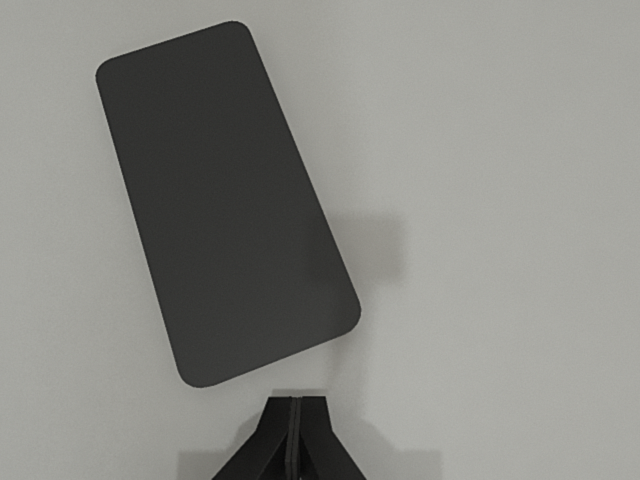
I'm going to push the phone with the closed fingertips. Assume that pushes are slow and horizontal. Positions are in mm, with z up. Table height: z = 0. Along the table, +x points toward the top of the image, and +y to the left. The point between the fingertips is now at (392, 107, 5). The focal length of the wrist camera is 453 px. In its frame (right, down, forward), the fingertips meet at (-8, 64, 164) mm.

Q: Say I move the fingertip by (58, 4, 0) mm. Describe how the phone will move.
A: It slides, and turns counterclockwise by about 10° (seen from above).

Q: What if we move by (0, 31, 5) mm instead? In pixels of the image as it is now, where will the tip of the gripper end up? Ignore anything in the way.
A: (208, 419)

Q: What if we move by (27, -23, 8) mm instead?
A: (360, 341)
